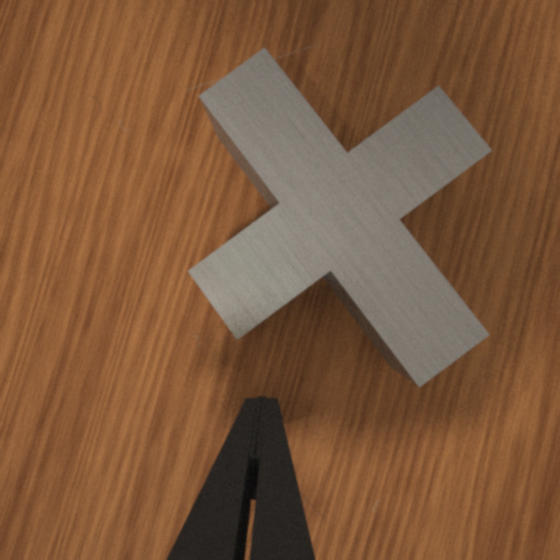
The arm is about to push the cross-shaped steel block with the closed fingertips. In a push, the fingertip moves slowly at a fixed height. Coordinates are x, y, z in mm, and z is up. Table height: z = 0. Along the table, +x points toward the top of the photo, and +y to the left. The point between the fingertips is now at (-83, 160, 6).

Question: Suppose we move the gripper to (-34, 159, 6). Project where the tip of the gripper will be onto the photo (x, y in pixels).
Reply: (265, 279)

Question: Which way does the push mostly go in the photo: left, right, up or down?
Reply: up

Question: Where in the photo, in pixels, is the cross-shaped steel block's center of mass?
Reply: (333, 221)

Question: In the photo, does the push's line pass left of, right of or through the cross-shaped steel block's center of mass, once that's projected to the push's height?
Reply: Left of it

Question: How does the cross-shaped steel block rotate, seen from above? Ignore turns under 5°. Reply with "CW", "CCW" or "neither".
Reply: CW

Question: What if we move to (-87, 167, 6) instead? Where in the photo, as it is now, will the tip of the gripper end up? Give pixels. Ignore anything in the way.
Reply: (242, 424)

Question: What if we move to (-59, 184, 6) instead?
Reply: (199, 345)
